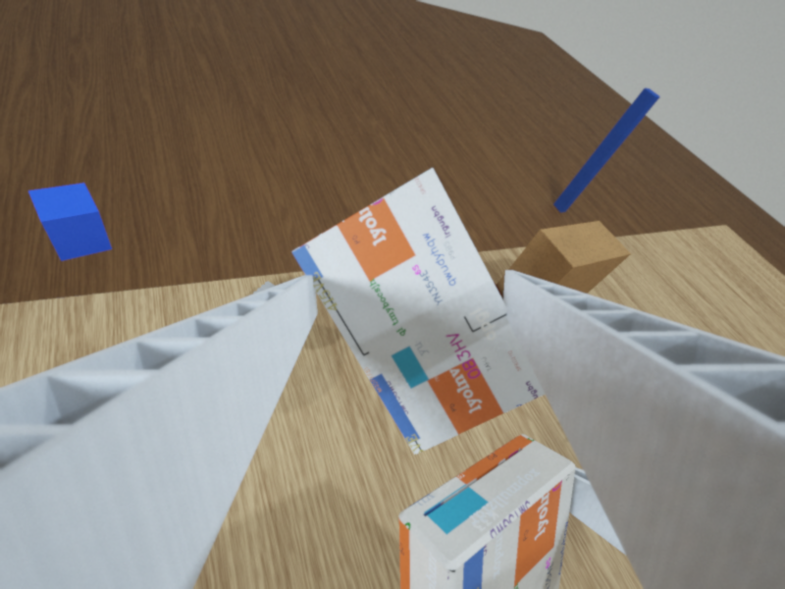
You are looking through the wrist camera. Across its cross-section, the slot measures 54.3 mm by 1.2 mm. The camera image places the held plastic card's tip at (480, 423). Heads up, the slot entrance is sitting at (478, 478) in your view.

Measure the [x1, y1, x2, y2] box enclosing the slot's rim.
[425, 449, 521, 515]
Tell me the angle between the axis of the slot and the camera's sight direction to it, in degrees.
49
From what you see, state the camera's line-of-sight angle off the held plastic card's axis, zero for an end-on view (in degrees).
60
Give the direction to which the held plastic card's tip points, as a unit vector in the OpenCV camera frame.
[0.49, 0.86, 0.14]
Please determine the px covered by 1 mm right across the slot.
2.7
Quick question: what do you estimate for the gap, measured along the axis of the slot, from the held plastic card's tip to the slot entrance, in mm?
24
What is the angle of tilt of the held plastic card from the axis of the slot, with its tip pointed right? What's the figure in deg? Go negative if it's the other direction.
+29
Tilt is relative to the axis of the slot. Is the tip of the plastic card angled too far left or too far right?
Too far right
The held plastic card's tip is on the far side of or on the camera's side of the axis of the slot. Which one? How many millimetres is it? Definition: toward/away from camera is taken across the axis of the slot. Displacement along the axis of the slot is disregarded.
0 mm
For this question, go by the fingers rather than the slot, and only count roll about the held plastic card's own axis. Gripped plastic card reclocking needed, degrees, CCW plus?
+2°
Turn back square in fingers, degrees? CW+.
-2°
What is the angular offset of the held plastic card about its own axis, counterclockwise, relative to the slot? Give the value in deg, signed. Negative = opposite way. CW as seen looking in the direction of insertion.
-40
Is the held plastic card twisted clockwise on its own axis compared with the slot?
yes
